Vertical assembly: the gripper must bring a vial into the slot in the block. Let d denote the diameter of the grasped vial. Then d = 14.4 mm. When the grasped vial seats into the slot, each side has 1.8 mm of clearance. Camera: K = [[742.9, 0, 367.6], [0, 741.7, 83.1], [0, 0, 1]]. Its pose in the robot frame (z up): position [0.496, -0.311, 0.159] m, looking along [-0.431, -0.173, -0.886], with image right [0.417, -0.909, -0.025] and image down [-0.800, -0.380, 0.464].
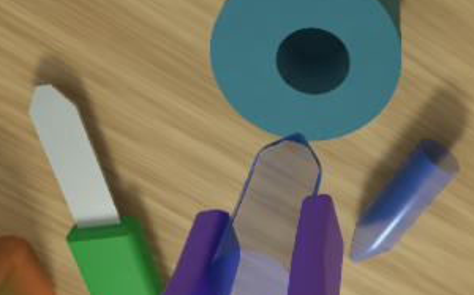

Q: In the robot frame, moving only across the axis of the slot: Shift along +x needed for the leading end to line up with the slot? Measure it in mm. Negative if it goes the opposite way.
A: 9.4
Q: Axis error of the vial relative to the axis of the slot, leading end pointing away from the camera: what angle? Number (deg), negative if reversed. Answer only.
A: 1
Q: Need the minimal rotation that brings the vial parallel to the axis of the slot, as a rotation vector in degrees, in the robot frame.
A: [4, -1, 0]
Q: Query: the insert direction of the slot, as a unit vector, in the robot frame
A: [0.00, 0.00, -1.00]
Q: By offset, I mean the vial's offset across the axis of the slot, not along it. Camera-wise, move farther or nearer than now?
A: Nearer
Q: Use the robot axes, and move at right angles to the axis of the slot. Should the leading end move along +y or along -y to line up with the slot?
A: +y
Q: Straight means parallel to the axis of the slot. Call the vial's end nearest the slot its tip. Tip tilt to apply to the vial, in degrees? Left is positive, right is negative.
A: +3°
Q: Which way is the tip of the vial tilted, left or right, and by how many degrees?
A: Right, 3 degrees
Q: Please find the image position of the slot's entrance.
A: [313, 61]
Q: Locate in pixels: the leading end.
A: [297, 139]
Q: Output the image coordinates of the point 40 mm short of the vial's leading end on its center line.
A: [260, 253]
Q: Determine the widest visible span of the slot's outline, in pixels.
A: 75 px
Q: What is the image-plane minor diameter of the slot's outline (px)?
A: 66 px
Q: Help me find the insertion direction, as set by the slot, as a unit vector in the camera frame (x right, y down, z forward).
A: [0.03, -0.46, 0.89]
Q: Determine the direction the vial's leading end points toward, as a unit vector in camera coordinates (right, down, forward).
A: [0.08, -0.43, 0.90]
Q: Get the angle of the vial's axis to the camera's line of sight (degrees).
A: 31°
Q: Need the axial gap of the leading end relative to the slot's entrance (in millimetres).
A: 20.2 mm
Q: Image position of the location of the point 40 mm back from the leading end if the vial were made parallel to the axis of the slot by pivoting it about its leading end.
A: [272, 260]
